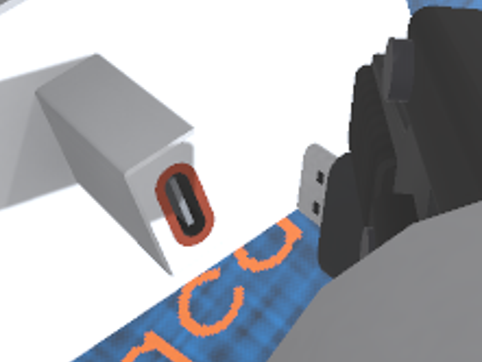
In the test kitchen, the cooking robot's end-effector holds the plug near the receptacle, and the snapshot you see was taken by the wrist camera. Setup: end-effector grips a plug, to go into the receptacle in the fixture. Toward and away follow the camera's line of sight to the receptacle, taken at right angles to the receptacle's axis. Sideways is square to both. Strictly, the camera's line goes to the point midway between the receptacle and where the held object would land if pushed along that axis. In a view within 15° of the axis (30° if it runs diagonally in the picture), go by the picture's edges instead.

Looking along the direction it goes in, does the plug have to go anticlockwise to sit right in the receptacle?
Yes

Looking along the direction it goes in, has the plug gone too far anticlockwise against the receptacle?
No

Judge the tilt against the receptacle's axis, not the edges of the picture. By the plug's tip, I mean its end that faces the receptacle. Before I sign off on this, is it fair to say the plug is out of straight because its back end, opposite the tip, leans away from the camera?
Yes

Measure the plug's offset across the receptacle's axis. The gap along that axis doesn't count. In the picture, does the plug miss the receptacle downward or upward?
It misses upward in the picture.

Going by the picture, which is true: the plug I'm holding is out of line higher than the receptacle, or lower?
higher

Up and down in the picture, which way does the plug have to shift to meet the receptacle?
Down

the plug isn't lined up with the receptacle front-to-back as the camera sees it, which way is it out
back, away from the camera
